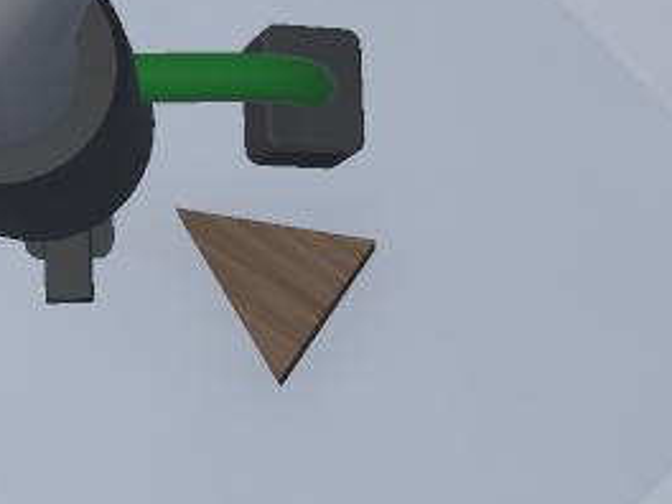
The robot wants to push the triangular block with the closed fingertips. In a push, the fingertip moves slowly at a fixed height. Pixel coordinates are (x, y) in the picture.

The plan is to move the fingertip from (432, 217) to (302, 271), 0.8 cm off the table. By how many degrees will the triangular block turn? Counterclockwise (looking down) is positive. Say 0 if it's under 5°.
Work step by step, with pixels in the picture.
In the picture, it goes mostly left.
The center of mass is at (277, 280).
The push's line passes through the center of mass.
Pushing left, through the center of mass, slides it with almost no turn.
Answer: 0
